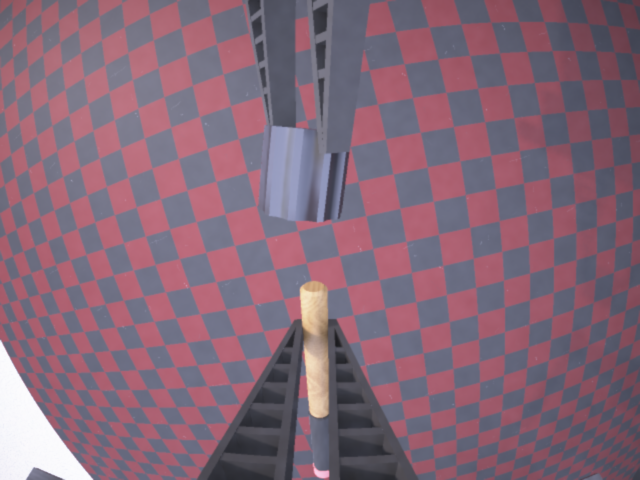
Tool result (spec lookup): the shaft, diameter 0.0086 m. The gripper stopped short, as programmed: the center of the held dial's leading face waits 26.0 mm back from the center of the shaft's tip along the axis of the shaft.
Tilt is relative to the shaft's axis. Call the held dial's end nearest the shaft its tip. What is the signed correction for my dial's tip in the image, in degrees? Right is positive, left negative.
8°
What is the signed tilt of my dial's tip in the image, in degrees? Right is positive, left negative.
-8°
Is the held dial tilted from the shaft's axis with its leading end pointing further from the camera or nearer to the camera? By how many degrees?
Nearer, 5°
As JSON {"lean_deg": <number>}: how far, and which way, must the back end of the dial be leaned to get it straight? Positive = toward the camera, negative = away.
{"lean_deg": 5}
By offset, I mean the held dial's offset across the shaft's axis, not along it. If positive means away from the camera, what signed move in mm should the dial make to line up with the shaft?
+1.9 mm
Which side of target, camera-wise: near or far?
Near.
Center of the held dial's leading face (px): (300, 210)
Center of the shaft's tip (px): (313, 286)
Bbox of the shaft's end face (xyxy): [303, 281, 323, 292]
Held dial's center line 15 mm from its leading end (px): (305, 155)
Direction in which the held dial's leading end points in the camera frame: [-0.12, 0.93, 0.33]
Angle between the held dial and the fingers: 9°
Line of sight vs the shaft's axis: 58°
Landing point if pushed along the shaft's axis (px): (304, 290)
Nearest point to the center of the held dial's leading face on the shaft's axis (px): (310, 207)
